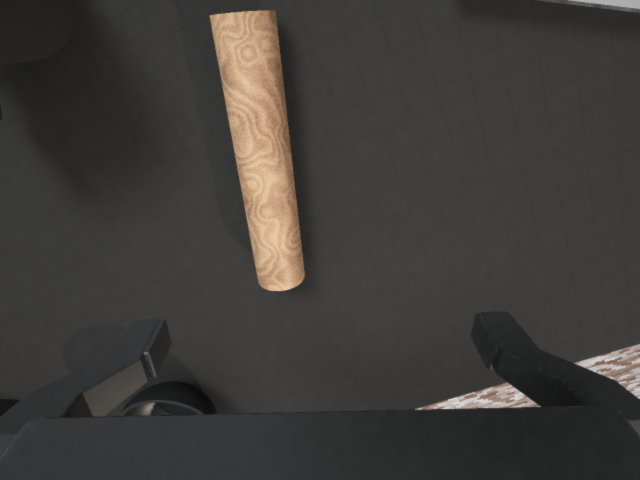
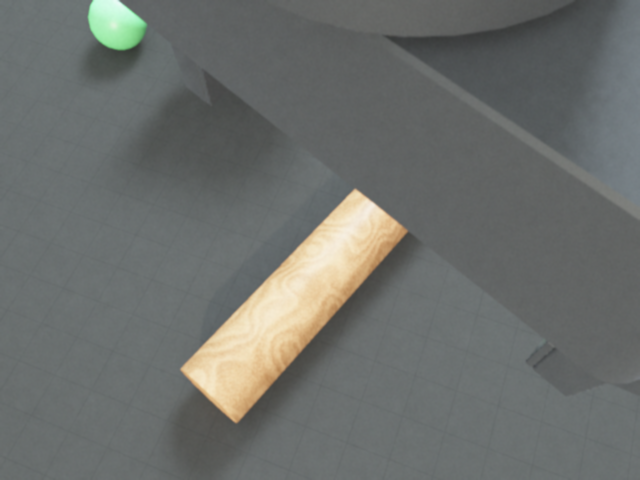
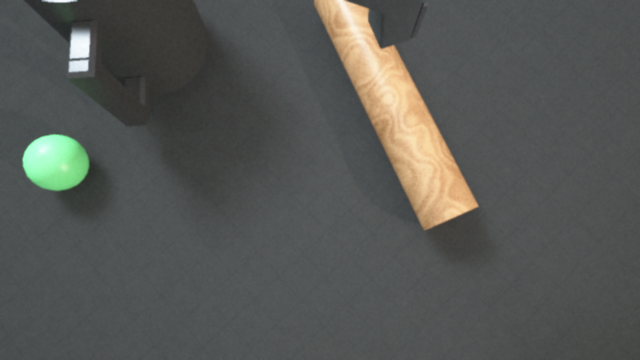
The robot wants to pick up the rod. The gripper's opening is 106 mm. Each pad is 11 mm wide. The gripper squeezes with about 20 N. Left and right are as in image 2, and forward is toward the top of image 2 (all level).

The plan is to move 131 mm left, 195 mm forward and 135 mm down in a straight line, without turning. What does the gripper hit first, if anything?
The mug
